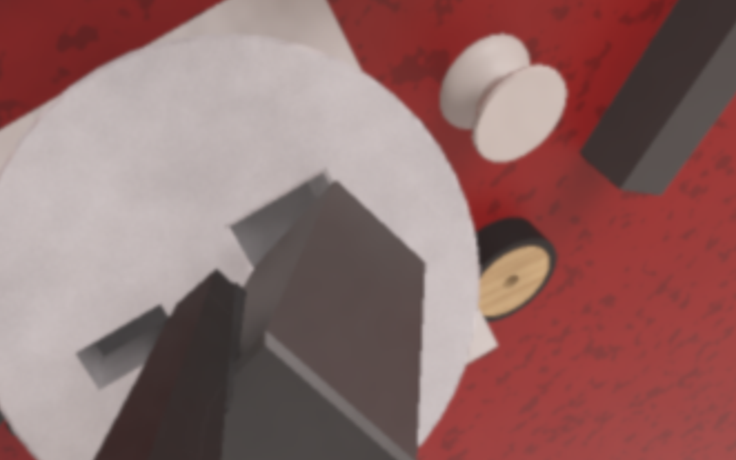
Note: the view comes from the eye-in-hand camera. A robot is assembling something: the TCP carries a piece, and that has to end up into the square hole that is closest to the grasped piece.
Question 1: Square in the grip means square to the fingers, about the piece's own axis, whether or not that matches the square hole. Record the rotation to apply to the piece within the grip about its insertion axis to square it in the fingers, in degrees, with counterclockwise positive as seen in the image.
-5.5°
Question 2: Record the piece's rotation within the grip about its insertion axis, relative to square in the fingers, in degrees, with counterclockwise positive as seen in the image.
+5.5°
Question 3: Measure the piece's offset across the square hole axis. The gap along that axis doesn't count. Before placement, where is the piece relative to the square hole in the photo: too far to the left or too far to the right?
It's too far to the right.
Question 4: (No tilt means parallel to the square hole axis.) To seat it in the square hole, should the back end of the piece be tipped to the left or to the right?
right
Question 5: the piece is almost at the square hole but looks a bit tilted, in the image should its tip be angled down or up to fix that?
its tip should be angled down.
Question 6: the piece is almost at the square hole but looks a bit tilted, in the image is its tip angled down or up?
its tip is angled up.
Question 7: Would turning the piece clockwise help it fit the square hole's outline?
Yes.
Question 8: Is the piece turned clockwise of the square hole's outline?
No.
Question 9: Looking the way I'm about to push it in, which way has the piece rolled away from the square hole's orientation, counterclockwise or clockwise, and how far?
Counterclockwise, 19.8°.
